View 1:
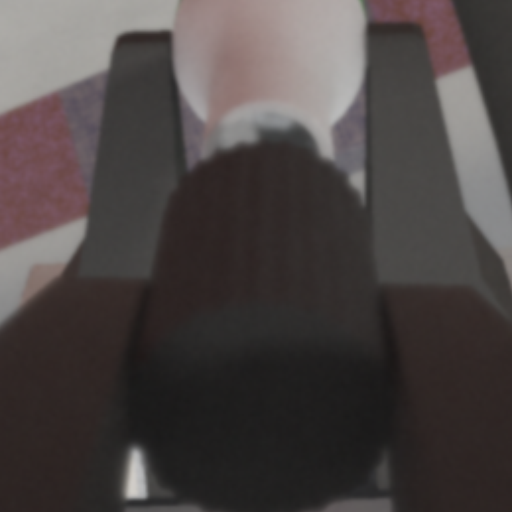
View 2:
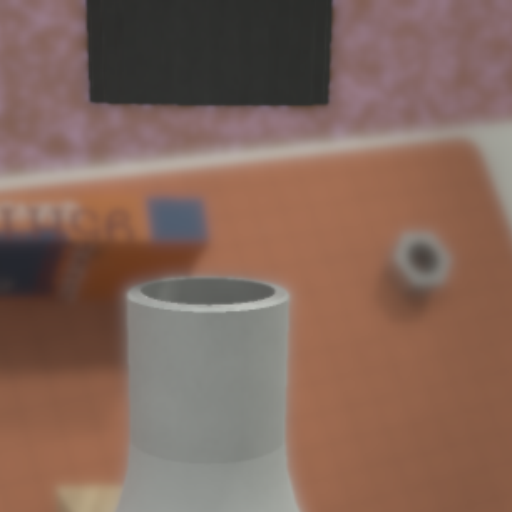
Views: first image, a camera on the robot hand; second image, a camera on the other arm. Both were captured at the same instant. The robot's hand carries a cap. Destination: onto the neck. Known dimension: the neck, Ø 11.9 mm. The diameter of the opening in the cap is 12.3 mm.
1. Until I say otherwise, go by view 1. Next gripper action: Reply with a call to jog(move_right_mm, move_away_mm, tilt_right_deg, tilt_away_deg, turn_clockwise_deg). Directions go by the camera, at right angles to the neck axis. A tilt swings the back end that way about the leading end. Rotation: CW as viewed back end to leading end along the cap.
jog(0.0, 0.0, 0, 0, 0)
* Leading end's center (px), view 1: (265, 233)
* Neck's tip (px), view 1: (267, 162)
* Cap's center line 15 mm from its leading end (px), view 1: (263, 344)
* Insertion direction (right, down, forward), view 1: [-0.01, -0.37, 0.93]
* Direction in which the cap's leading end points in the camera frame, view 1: [-0.01, -0.37, 0.93]
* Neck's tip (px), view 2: (208, 290)
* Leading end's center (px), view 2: (209, 104)
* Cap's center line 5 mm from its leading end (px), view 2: (209, 25)
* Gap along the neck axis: 12.9 mm
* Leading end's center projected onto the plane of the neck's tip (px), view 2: (208, 290)
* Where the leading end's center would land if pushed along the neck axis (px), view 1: (267, 162)
